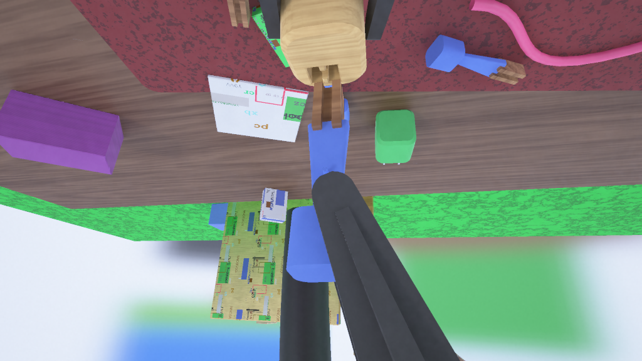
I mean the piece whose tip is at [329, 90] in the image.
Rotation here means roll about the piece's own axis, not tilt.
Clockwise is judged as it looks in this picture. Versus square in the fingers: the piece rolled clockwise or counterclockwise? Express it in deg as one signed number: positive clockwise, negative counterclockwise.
-12.5
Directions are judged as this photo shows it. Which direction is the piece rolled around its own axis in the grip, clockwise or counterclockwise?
counterclockwise
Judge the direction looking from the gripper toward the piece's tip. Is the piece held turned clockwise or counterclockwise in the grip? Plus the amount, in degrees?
counterclockwise, 12.5°
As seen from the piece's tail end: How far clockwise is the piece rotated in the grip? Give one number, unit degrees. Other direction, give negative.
-12.5
